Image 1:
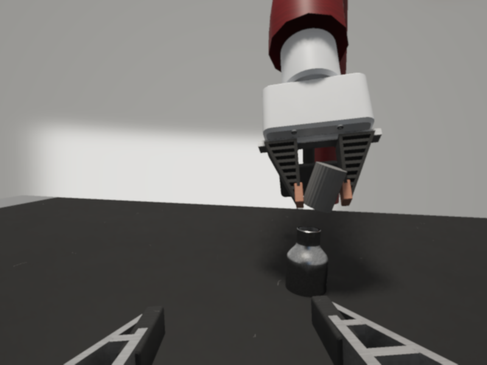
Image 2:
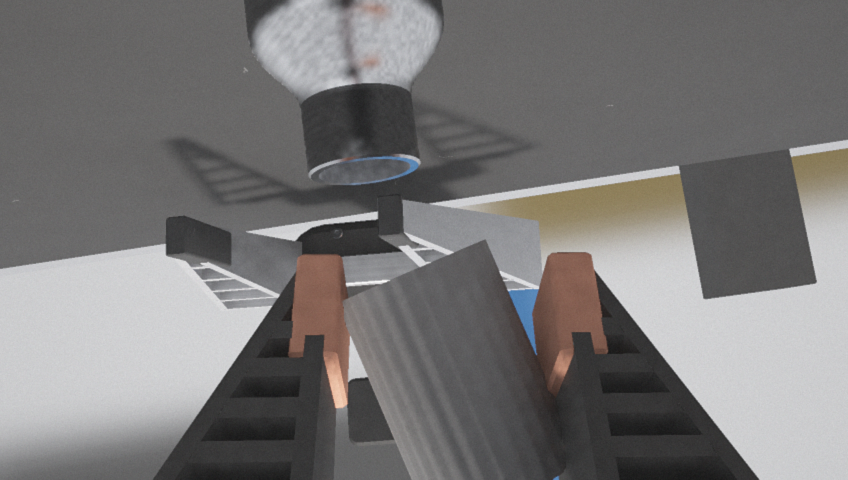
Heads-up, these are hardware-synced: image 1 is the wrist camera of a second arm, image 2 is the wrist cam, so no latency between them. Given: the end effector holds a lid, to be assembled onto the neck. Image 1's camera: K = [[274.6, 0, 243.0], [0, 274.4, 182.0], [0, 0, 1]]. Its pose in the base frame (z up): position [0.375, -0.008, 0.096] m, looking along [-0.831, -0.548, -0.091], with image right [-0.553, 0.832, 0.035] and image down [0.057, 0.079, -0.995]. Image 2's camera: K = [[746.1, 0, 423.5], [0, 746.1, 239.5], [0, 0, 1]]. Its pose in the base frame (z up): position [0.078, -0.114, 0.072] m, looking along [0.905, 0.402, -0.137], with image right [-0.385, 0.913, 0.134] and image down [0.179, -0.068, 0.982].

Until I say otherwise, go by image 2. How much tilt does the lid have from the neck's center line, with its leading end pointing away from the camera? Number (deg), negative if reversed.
-5

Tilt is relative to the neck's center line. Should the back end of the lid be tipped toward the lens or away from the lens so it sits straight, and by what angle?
Toward the lens, 5°
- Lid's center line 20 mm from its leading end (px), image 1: x=325, y=181
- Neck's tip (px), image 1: x=308, y=228
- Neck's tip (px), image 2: x=365, y=171
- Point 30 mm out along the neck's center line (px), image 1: x=311, y=188

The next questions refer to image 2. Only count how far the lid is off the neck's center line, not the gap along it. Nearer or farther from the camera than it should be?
nearer

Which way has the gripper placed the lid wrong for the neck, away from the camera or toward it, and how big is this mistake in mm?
Toward the camera, 5.2 mm.
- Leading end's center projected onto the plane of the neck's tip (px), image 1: x=315, y=227
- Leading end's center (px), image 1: x=316, y=206

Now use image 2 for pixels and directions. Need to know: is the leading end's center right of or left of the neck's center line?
Right

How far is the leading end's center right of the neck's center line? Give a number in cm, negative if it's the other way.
0.48
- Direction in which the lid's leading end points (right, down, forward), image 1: [-0.28, 0.93, 0.22]
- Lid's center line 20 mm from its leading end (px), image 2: x=468, y=402

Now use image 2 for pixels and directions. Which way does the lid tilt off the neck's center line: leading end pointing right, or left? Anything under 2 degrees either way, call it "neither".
Left

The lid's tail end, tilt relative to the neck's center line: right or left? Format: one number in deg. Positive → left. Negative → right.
-16
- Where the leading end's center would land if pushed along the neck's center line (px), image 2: x=396, y=159
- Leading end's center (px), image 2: x=411, y=271
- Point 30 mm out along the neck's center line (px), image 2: x=390, y=372

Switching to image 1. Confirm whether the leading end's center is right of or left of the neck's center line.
Right

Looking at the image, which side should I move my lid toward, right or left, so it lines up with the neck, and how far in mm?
Left, 4.6 mm
